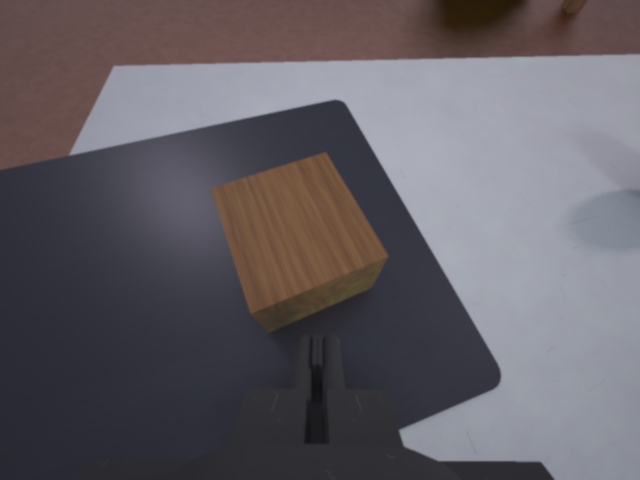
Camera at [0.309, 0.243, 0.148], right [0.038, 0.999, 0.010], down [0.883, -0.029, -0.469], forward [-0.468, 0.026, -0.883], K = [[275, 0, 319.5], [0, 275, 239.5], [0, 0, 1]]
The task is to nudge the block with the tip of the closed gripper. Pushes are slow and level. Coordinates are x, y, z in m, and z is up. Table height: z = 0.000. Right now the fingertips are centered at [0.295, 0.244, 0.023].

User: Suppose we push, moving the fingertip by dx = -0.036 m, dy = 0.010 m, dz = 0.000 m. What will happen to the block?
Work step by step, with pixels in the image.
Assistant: The push goes from [317, 349] to [335, 269].
In the image, it goes mostly up.
The center of mass is at [297, 241].
The push's line passes right of the center of mass.
Pushing up, right of the center of mass, turns it counterclockwise.
Answer: It slides, and turns counterclockwise by about 15° (seen from above).

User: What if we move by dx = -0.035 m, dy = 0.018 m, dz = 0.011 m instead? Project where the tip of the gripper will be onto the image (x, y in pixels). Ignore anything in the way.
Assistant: [355, 261]
